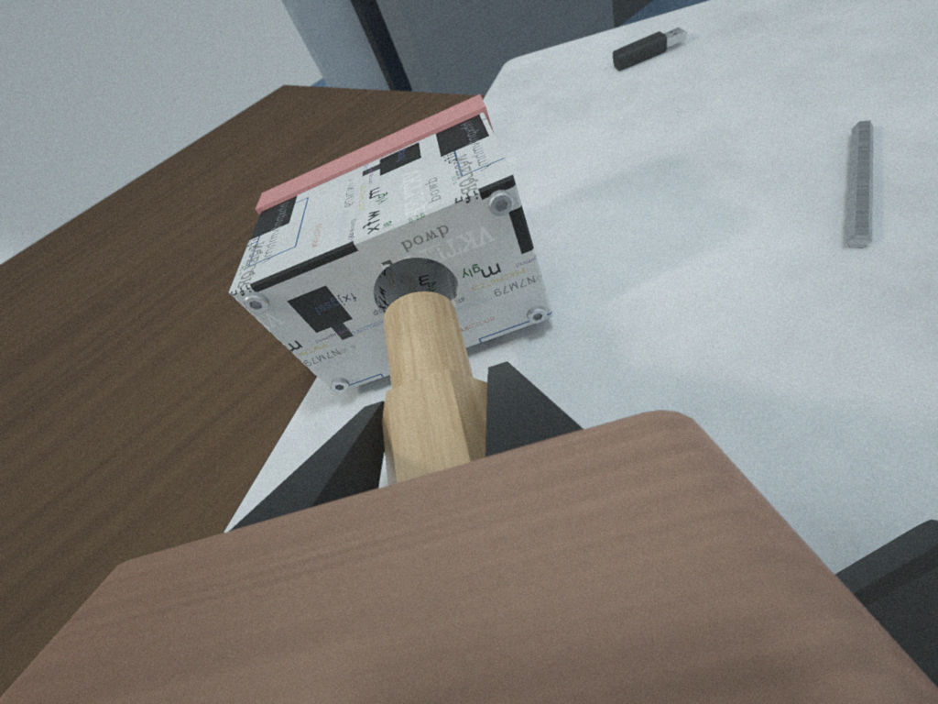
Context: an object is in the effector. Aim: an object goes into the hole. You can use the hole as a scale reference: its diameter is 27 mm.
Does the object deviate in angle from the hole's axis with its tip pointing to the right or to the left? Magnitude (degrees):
5° left
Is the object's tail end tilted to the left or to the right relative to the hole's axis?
right
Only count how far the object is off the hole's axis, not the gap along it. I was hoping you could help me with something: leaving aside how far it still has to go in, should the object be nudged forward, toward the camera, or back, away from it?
forward
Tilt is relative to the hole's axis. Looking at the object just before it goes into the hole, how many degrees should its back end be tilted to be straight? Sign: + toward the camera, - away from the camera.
+6°
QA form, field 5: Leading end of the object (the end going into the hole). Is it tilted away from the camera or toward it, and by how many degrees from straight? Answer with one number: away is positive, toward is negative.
-6°
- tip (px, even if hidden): [419, 313]
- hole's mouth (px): [417, 293]
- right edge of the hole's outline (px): [459, 290]
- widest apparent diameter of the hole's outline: 86 px
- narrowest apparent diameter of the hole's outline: 67 px
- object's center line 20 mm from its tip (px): [429, 364]
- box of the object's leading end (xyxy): [389, 292, 448, 332]
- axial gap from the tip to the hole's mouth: 5.6 mm
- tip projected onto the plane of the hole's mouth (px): [418, 302]
